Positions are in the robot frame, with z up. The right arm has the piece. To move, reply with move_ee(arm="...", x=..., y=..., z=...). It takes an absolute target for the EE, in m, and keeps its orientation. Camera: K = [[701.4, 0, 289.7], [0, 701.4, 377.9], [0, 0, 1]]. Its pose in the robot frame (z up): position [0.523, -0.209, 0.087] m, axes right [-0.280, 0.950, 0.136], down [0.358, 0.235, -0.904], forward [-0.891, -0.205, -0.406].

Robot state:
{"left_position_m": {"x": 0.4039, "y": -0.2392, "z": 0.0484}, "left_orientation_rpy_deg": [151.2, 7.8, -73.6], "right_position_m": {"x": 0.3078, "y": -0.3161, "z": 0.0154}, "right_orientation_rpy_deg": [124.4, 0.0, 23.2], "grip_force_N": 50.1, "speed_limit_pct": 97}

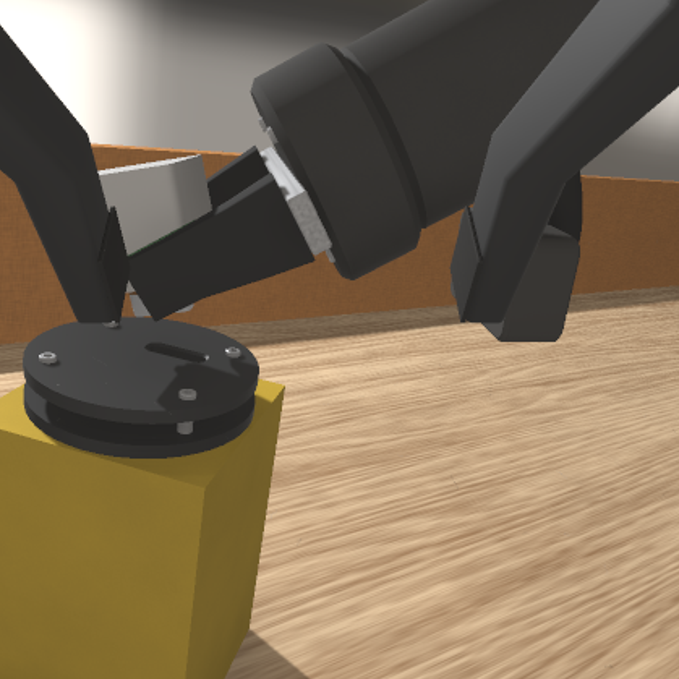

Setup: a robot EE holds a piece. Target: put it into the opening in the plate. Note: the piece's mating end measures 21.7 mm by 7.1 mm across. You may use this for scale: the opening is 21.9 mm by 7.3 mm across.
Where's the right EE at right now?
{"x": 0.3078, "y": -0.3161, "z": 0.0154}
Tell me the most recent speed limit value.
97%
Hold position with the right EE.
move_ee(arm="right", x=0.3078, y=-0.3161, z=0.0154)
